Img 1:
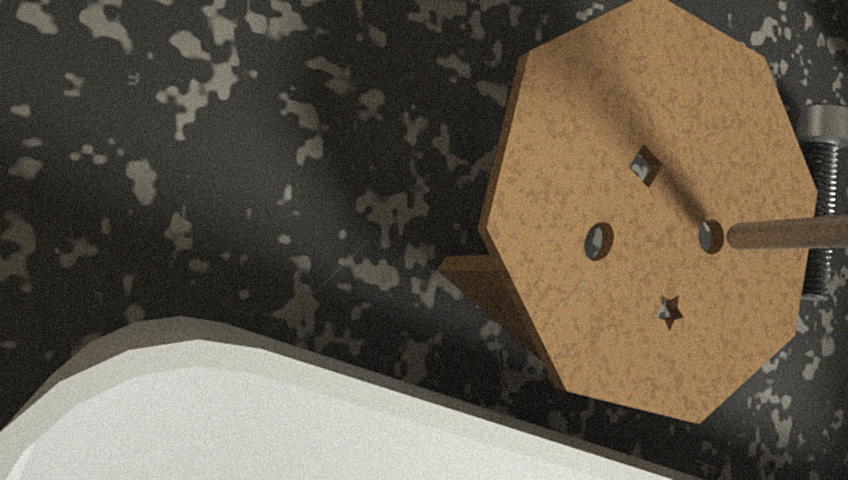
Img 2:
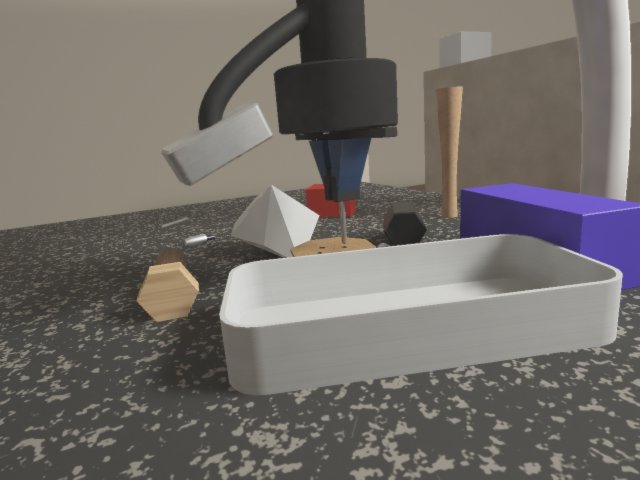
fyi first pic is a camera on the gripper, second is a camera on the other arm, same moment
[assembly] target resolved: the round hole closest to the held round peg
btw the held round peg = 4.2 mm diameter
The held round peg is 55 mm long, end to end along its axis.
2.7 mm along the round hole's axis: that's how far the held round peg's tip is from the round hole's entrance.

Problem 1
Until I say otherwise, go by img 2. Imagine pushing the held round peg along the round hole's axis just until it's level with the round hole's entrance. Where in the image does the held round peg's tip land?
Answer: (344, 247)

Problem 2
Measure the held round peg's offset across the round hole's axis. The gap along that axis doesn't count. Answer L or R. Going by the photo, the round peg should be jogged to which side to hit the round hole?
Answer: L

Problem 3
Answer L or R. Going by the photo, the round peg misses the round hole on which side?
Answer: R

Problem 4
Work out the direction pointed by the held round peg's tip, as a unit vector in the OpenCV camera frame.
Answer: [0.07, 0.97, 0.24]

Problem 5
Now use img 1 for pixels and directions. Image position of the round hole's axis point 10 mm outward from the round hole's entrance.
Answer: (769, 233)

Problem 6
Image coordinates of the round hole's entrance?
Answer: (711, 236)

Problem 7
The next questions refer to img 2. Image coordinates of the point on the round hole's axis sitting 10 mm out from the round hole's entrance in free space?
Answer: (342, 234)

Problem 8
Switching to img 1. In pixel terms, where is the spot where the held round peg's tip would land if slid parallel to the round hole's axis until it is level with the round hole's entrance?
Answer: (715, 238)

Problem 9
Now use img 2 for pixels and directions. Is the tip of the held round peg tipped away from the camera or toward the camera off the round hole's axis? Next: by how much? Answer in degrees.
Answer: 0°

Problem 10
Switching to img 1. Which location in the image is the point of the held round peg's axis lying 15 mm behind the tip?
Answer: (826, 231)

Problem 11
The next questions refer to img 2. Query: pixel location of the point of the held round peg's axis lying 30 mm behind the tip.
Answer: (342, 205)

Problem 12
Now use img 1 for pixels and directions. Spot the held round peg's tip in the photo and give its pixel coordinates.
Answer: (729, 237)

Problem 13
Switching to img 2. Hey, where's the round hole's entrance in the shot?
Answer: (343, 247)

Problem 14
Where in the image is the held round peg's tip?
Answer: (344, 243)
